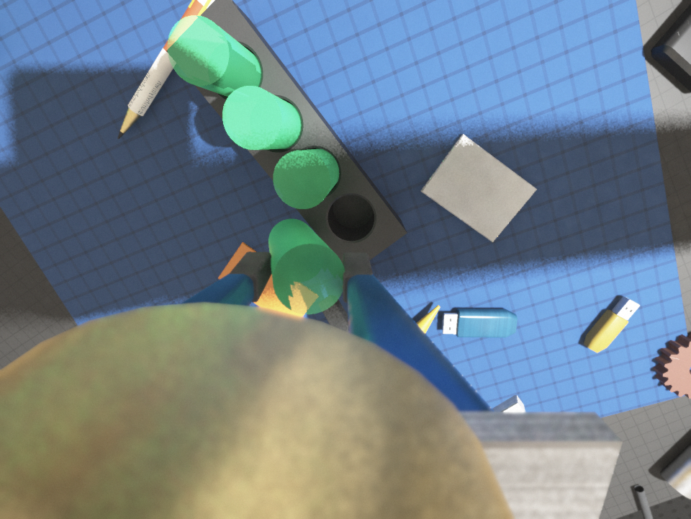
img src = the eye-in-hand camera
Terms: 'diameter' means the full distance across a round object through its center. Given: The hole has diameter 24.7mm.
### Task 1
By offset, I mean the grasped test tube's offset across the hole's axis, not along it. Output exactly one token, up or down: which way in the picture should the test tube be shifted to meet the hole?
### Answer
up

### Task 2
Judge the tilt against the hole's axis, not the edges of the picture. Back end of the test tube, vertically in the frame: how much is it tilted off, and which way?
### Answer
5°, up

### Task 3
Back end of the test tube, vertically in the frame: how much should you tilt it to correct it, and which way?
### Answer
5°, down

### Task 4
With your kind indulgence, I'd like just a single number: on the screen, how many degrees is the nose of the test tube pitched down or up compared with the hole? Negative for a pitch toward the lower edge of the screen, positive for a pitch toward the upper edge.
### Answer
-5°

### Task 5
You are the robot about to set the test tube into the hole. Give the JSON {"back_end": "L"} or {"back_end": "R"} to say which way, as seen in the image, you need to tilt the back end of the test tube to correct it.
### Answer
{"back_end": "L"}

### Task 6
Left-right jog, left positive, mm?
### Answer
-30.0 mm

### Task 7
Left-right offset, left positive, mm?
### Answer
30.0 mm

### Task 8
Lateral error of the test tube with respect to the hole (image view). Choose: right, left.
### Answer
Left
